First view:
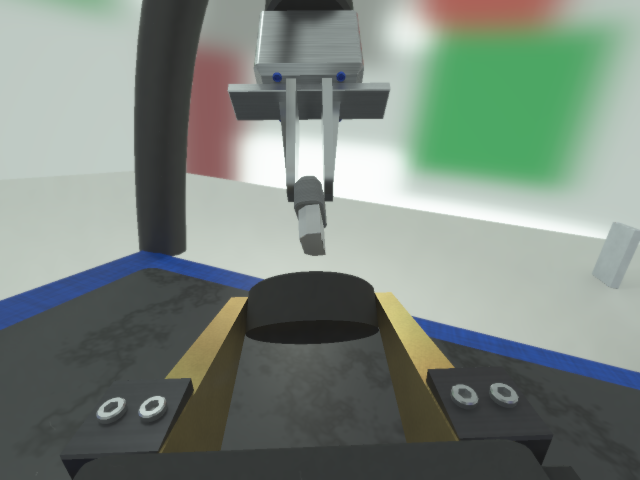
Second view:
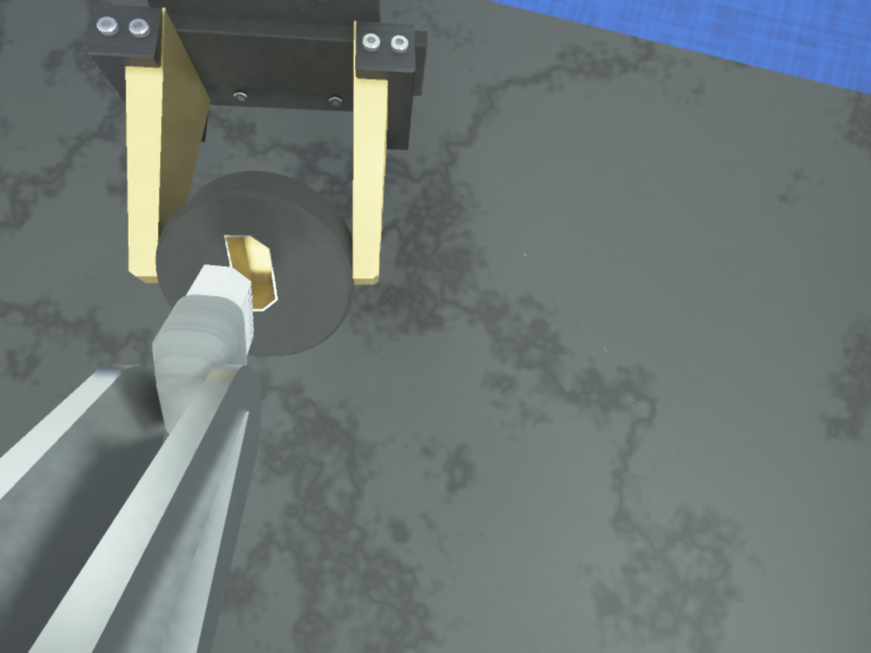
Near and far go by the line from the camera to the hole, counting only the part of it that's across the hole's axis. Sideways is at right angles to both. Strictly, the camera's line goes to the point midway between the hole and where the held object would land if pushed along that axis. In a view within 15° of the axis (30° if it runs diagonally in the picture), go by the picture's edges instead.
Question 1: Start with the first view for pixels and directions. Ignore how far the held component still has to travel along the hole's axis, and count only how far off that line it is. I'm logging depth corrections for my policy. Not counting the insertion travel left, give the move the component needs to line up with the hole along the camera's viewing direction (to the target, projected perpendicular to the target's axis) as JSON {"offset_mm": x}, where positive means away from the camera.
{"offset_mm": 2}

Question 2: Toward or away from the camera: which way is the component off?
Toward the camera
